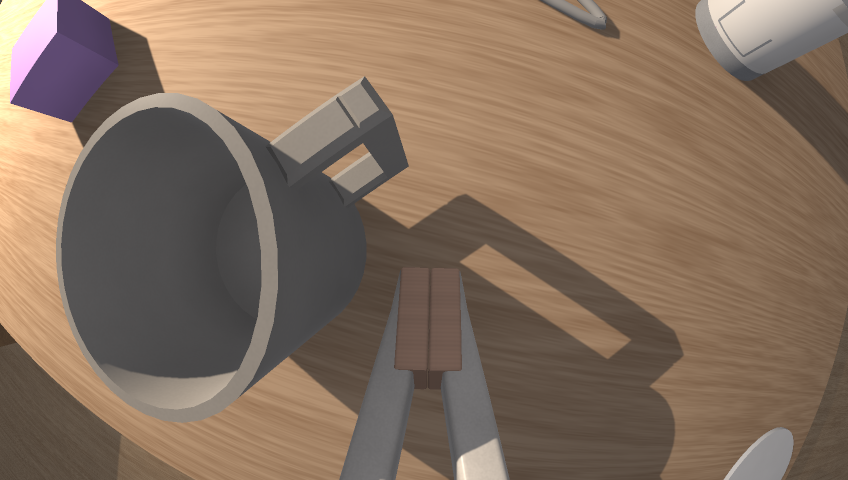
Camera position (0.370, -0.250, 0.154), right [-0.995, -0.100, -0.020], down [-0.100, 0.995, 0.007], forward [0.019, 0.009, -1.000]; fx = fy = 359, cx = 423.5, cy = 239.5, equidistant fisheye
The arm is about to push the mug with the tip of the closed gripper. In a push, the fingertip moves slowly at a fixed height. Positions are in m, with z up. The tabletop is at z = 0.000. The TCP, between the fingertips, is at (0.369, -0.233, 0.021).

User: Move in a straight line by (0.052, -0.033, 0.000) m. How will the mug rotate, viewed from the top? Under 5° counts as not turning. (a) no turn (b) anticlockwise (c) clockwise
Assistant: b
